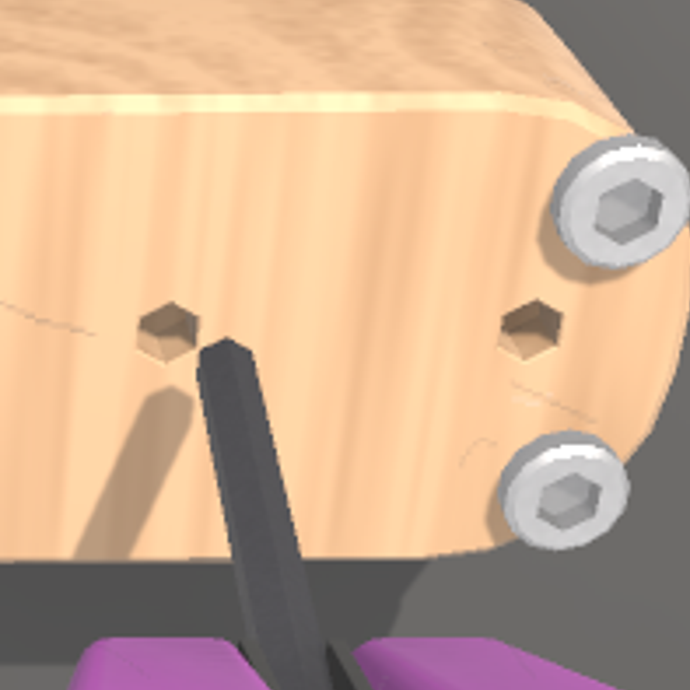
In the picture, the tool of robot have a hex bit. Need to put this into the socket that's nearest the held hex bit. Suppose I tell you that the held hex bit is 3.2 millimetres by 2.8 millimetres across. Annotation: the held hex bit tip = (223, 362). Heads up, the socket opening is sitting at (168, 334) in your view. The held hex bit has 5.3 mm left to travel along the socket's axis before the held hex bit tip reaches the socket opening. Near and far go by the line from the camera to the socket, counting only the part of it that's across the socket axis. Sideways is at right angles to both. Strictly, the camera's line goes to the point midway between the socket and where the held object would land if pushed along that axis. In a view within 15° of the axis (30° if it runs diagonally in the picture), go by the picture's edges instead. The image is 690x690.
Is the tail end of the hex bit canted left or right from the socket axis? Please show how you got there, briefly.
Tip at (223, 362)
20 mm back along its center line: (269, 574)
If it were straight, that would be at (294, 564)
The difference has a component of 26.2 px left
At about 22.43 px/mm, that's 26.2 / 22.43 = 1.2 mm
Its tail end leans asin(1.2 / 20) = 3° that way, so its tip points right
Final answer: Left

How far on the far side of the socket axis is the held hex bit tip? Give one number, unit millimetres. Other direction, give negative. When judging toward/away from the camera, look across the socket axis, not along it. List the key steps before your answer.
Tip at (223, 362), socket at (168, 334)
Gap along the axis ≈ 5.3 mm
Pushed straight in, it lands at (207, 316)
Its miss has a component of 4.0 px closer to the camera
Scale that way ≈ 16.26 px/mm
Offset = 4.0 / 16.26 = 0.2 mm
Final answer: -0.2

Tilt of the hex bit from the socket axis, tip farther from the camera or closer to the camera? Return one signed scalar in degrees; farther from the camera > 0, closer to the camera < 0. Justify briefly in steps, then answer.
Tip at (223, 362)
20 mm back along its center line: (269, 574)
If it were straight, that would be at (294, 564)
The difference has a component of 2.3 px farther from the camera
At about 18.18 px/mm, that's 2.3 / 18.18 = 0.1 mm
Its tail end leans asin(0.1 / 20) = 0° that way
Final answer: 0
